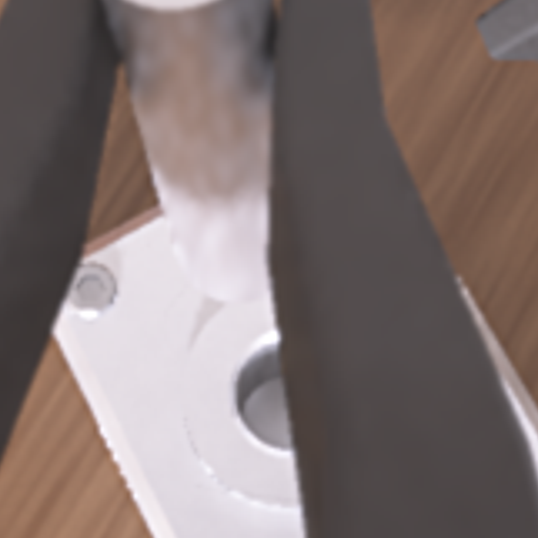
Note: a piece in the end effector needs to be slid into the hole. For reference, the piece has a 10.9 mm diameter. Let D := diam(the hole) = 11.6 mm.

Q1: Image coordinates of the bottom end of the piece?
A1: (240, 237)
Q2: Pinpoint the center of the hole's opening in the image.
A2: (288, 392)
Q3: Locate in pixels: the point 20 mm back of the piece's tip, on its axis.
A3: (220, 143)
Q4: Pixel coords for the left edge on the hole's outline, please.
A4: (234, 392)
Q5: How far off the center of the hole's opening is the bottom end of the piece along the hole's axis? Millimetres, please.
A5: Unclear from nearly end-on: probably 53 to 77 mm. A look from the side would help.
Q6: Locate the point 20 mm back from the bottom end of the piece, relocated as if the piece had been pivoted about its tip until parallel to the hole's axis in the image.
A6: (234, 168)
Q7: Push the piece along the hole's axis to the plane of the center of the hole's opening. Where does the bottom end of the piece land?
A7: (251, 376)
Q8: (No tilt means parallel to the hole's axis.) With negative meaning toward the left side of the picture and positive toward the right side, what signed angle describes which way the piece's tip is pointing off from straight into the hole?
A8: +3°
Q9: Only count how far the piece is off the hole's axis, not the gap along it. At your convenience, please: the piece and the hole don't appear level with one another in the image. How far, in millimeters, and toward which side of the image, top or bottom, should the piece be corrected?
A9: Toward the bottom, 1.7 mm
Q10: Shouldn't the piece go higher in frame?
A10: No
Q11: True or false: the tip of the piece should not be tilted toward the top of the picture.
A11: False
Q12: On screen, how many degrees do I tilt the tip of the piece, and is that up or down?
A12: 5°, up
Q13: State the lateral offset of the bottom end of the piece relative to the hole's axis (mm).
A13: 4.3
